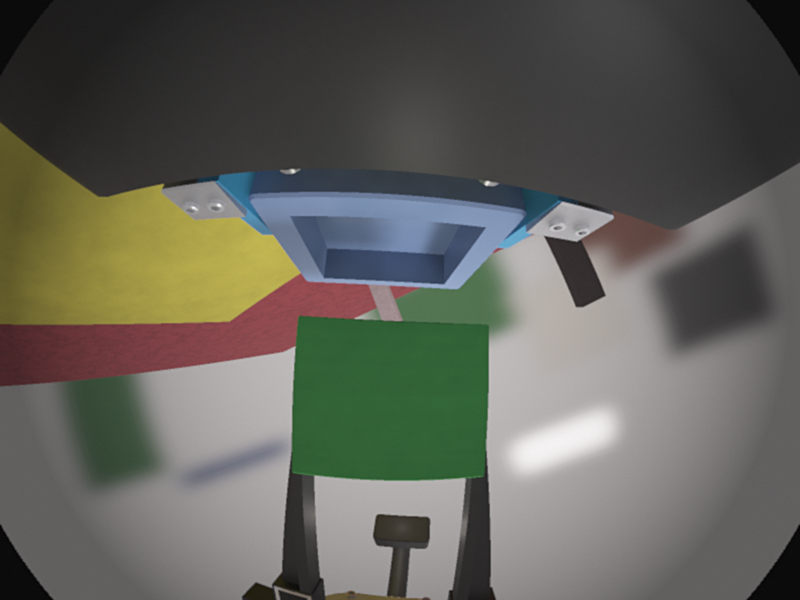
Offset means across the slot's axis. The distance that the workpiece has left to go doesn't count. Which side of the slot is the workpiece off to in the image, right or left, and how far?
Right, 3 mm
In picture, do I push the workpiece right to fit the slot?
No
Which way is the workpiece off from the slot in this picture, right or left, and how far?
Right, 3 mm
